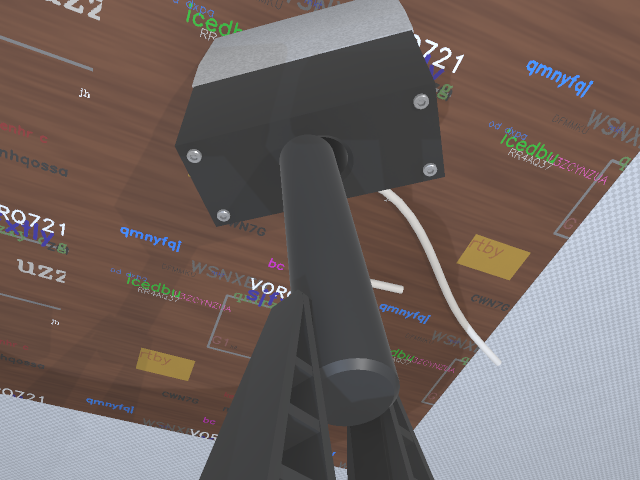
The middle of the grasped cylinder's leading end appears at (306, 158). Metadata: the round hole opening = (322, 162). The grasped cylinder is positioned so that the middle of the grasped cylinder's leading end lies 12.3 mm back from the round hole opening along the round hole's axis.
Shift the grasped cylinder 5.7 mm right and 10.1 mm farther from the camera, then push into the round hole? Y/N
No. Tilt the grasped cylinder's rear end 4° left and 7° farther from the camera, pivoting on its tip. Then make that move, and guide it straight in.
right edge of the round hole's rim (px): (348, 161)
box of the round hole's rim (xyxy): [297, 140, 348, 183]
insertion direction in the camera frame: [-0.03, -0.67, 0.74]
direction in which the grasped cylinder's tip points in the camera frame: [-0.10, -0.57, 0.82]
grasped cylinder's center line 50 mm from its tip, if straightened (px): (309, 258)
